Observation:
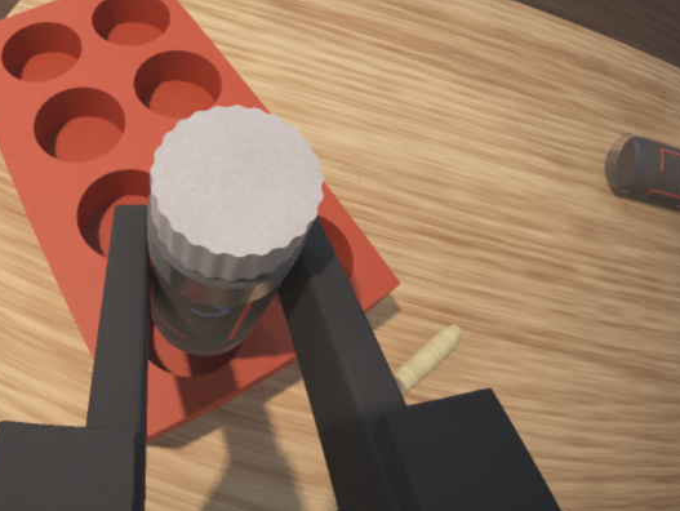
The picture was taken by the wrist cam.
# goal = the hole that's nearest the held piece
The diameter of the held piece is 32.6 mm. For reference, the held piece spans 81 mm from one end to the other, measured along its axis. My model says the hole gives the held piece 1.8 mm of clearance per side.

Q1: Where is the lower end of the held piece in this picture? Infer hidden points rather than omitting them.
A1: [204, 305]
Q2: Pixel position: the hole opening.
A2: [190, 321]
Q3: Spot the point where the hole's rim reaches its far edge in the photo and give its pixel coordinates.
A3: [202, 270]
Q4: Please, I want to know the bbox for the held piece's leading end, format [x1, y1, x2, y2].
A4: [157, 263, 250, 350]
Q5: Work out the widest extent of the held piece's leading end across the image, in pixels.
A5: 93 px
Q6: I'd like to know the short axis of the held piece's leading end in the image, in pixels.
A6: 87 px
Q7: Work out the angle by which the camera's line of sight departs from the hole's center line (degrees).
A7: 15.0 degrees
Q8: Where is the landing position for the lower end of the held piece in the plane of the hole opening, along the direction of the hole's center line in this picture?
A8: [202, 312]
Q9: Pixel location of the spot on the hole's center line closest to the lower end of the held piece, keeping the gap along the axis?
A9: [191, 315]
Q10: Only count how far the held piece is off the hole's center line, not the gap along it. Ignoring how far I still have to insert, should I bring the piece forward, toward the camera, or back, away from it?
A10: I should bring it forward.
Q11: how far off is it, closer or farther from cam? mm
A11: farther, 4 mm
